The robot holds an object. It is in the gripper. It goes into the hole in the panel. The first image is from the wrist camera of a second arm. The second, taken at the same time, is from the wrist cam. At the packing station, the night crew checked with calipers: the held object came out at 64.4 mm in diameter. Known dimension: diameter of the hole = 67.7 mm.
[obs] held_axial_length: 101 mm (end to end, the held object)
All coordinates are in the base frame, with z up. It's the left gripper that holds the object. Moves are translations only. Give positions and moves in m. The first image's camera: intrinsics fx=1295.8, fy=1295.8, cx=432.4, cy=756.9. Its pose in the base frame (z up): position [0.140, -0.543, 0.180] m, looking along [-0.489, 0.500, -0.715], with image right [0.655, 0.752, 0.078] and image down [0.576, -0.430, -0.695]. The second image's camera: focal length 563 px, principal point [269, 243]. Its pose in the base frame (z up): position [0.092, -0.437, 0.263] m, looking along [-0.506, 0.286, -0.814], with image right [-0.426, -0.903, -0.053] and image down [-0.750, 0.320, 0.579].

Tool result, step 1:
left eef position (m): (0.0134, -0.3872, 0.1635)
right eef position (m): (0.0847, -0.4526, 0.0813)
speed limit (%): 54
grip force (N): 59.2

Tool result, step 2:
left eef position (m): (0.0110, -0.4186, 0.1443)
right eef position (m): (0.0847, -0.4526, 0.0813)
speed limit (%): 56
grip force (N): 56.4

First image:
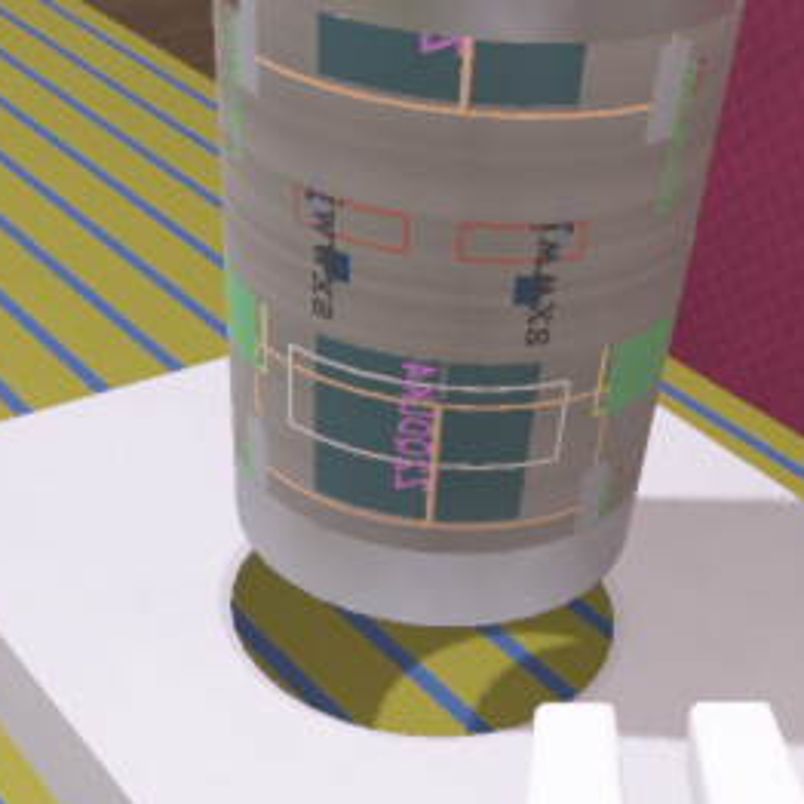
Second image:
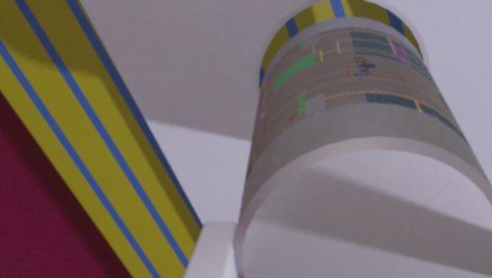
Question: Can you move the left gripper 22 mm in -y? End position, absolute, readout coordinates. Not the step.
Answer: (0.0110, -0.4406, 0.1443)
